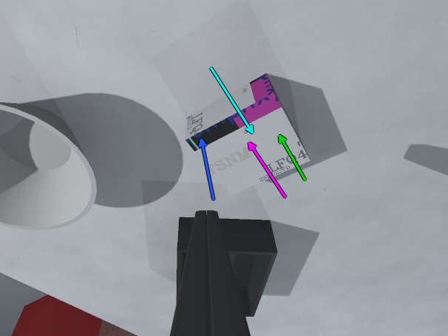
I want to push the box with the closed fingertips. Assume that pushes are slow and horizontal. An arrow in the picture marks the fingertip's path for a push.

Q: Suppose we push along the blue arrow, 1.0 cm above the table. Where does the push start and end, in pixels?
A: From [213, 199] to [201, 139]

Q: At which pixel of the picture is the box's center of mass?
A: [247, 138]

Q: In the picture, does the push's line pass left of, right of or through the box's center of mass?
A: Left of it

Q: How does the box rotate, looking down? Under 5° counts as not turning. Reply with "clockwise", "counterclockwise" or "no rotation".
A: clockwise
